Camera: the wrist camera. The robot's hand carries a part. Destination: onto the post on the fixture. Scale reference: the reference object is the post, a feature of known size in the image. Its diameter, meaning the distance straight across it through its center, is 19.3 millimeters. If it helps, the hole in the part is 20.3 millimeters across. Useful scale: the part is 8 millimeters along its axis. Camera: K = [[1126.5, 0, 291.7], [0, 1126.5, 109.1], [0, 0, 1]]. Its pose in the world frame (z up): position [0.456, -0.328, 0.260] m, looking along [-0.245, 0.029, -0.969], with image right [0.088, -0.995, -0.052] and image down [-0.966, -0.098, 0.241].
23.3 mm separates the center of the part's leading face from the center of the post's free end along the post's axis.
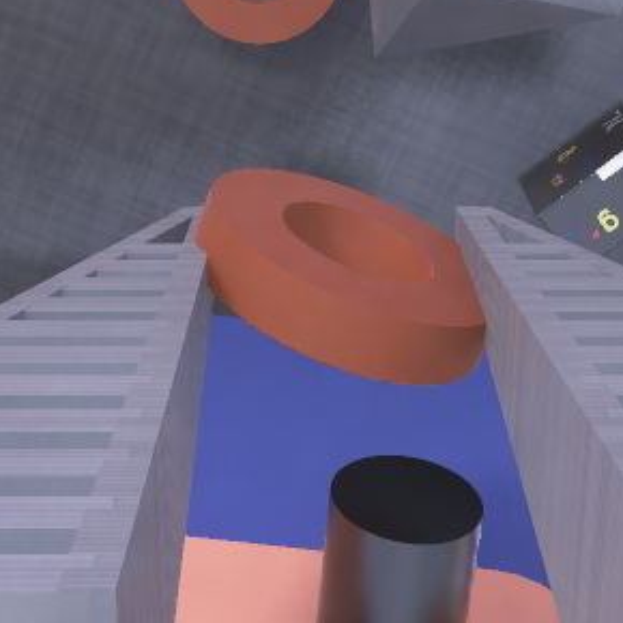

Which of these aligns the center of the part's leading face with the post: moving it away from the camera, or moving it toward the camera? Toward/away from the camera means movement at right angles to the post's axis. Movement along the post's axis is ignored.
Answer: toward
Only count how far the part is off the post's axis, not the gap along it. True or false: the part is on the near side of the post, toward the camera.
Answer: False
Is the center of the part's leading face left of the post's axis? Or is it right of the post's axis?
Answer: left
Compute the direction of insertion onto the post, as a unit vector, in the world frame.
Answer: [-1.00, 0.00, 0.00]
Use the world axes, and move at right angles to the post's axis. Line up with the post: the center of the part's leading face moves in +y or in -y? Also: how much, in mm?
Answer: 11 mm -y
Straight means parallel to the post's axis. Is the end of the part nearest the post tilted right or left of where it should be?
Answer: left
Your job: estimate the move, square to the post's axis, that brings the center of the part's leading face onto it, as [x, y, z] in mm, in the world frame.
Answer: [0.0, -11.4, 6.3]
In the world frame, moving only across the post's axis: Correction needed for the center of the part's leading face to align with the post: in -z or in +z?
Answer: +z
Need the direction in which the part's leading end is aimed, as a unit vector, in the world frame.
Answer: [-0.96, 0.27, -0.01]
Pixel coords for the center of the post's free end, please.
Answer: [406, 496]
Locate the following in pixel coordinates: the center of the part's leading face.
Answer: [335, 295]
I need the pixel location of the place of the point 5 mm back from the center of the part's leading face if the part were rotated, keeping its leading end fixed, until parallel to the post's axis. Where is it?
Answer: [339, 258]
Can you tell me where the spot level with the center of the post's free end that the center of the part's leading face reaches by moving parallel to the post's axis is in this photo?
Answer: [317, 459]
